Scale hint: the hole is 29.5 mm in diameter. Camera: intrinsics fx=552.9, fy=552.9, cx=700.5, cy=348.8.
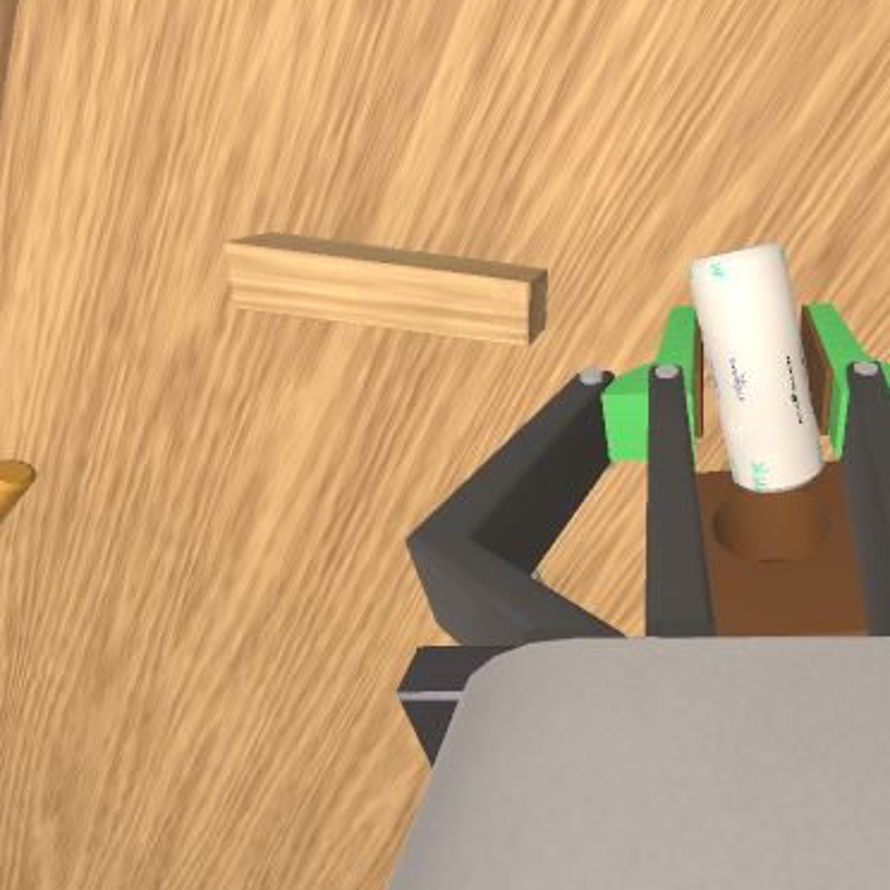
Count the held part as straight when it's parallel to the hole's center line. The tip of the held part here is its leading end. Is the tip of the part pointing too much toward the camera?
Yes
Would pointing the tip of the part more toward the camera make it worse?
Yes
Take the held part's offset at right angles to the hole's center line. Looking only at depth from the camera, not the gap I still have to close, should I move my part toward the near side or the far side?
Toward the near side.
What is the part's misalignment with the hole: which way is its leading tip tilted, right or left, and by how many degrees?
Right, 7 degrees
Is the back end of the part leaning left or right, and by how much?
Left, 7°
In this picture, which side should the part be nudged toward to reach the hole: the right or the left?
It should be nudged toward the left.
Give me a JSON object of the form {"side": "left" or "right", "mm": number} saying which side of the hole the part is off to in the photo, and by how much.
{"side": "right", "mm": 3.2}
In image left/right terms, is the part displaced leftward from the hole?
No
